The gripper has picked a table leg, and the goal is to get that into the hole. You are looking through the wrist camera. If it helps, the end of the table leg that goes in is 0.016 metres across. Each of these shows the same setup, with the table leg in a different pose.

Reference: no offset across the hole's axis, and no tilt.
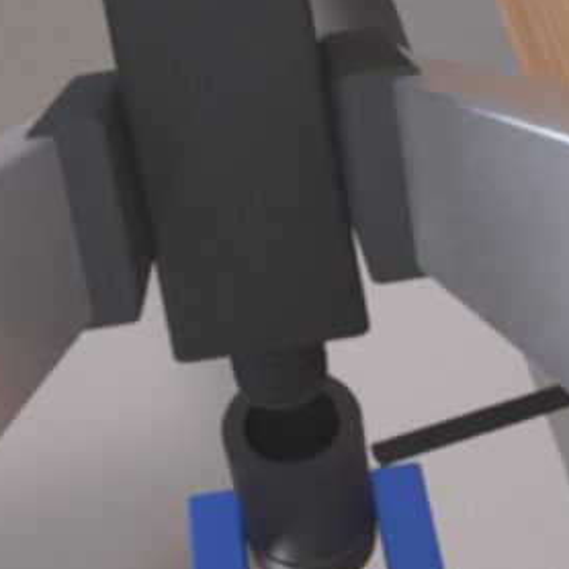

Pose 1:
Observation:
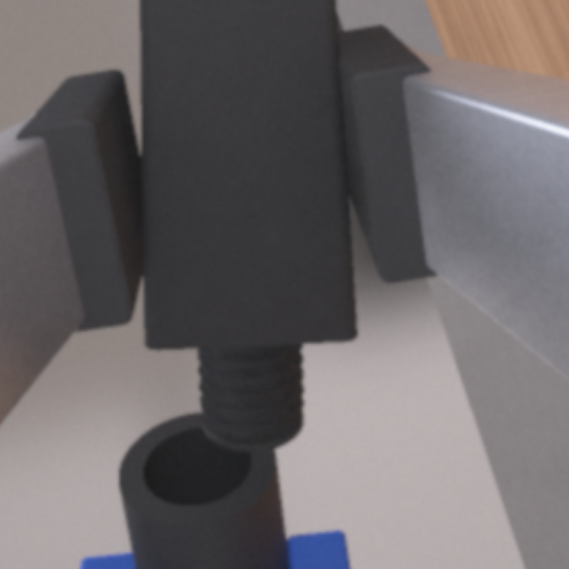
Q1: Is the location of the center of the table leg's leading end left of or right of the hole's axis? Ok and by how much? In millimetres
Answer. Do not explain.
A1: 9.3 mm right

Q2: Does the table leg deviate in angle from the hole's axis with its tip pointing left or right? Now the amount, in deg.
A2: 5 deg left
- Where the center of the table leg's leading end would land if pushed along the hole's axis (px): (257, 456)
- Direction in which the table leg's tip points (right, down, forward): [0.04, 0.97, 0.24]

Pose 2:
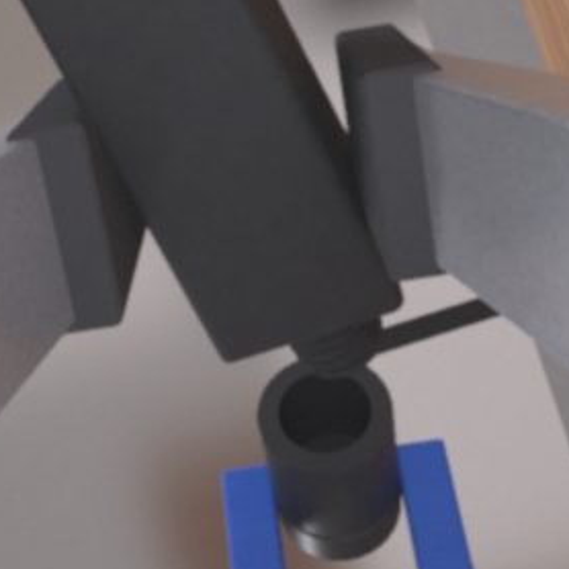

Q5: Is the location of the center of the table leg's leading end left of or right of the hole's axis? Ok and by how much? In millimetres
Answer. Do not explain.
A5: 4.5 mm right

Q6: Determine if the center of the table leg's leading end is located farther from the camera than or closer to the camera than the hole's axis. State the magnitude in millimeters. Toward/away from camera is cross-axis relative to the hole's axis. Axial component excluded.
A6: 1.2 mm farther

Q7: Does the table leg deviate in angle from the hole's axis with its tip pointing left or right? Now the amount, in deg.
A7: 13 deg right
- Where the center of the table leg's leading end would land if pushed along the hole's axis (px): (348, 401)
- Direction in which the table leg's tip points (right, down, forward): [0.37, 0.72, 0.59]

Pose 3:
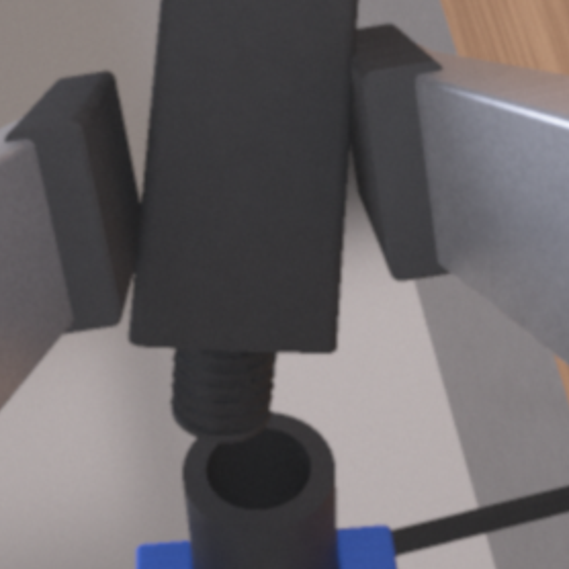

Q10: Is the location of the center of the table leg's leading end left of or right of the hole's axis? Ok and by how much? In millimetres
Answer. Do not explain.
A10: 5.2 mm left

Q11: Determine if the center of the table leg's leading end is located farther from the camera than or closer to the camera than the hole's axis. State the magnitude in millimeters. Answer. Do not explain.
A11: 1.2 mm farther

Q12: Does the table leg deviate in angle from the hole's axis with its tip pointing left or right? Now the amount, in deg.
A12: 8 deg left
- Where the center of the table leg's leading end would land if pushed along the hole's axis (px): (225, 463)
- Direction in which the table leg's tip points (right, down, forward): [-0.07, 0.94, 0.32]

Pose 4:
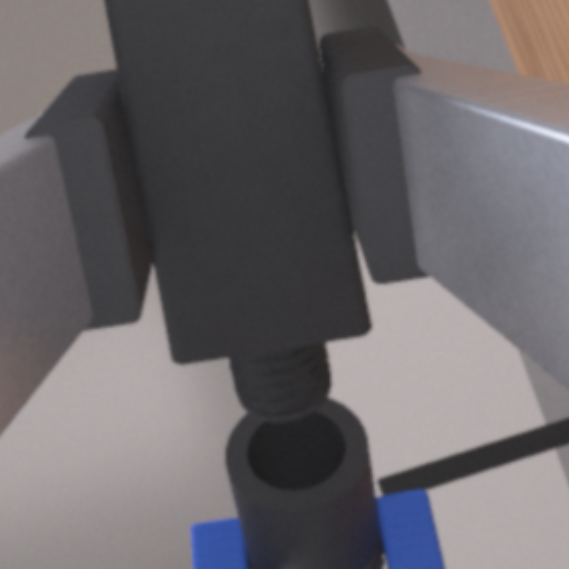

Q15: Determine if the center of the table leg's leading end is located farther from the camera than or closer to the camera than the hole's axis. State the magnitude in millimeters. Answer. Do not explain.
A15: 0.2 mm closer

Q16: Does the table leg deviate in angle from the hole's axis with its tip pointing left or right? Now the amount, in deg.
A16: 0 deg
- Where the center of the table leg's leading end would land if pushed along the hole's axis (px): (296, 449)
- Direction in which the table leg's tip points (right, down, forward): [0.17, 0.88, 0.44]

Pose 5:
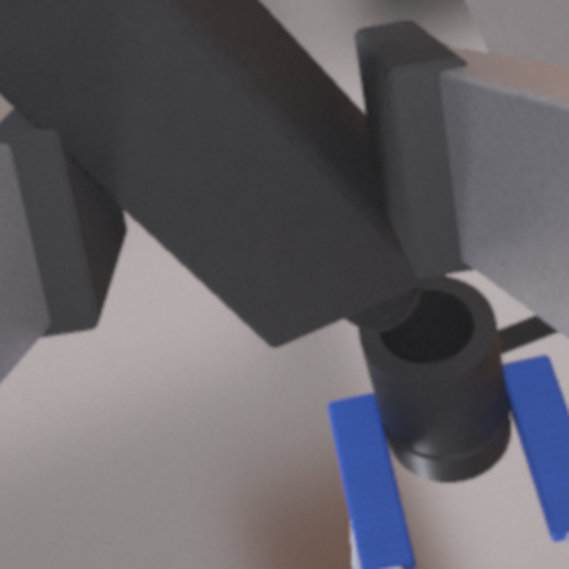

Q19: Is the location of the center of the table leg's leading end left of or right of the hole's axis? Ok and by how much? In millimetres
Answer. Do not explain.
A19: 6.2 mm left

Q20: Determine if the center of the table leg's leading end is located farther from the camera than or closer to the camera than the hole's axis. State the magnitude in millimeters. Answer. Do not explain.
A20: 0.0 mm

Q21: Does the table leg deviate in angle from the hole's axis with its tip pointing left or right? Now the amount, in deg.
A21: 17 deg right
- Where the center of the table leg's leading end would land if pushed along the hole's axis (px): (392, 332)
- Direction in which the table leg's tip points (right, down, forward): [0.51, 0.54, 0.67]

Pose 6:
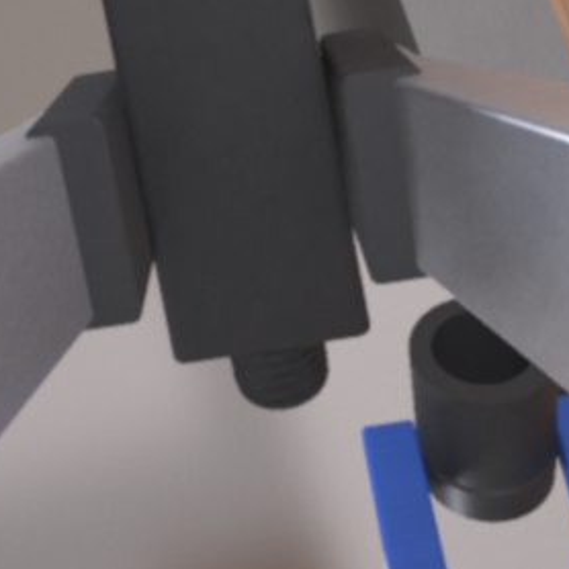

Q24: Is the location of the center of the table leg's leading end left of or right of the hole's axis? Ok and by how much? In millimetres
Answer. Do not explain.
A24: 33.2 mm left

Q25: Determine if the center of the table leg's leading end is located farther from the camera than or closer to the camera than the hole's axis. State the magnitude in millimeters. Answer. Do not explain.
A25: 6.4 mm closer

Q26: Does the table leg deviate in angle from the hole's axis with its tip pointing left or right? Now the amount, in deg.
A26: 0 deg
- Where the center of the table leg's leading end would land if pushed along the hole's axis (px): (285, 390)
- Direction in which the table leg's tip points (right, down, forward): [0.16, 0.84, 0.52]

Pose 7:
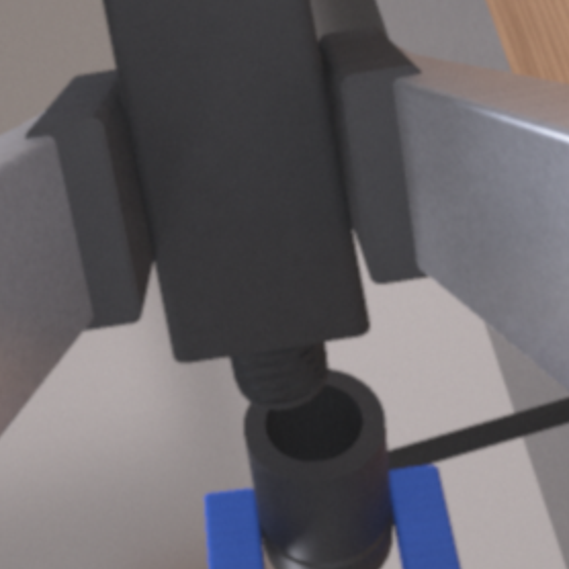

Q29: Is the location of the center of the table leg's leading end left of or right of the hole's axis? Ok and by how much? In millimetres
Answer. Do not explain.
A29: 4.3 mm left

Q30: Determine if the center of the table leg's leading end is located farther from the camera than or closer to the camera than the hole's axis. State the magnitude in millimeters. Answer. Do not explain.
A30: 0.2 mm closer

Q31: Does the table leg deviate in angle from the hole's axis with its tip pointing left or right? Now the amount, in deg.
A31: 2 deg right
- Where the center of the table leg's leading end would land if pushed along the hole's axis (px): (289, 425)
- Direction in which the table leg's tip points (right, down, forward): [0.16, 0.84, 0.52]
